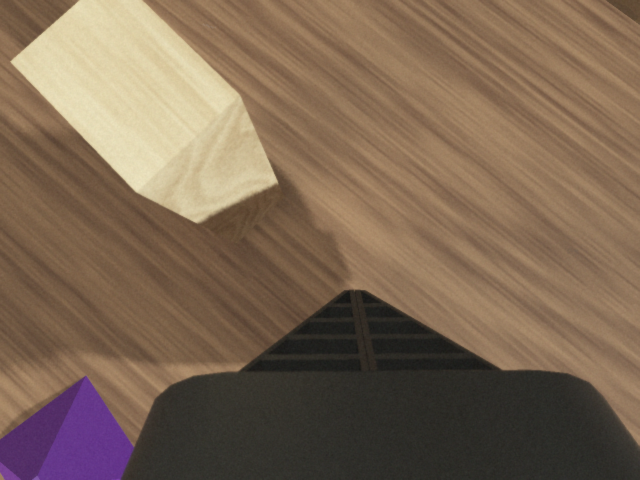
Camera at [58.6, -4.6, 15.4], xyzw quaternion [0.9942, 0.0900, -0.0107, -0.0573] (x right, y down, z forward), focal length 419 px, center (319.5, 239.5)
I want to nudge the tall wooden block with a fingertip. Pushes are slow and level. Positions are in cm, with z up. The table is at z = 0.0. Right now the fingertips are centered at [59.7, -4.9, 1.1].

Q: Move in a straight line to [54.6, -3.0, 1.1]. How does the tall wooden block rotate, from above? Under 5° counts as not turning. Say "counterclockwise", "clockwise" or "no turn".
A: clockwise

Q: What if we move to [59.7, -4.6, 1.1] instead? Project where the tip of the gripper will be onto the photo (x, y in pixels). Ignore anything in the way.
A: [355, 294]

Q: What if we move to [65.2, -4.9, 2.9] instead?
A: [547, 338]

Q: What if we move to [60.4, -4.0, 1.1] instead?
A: [379, 281]
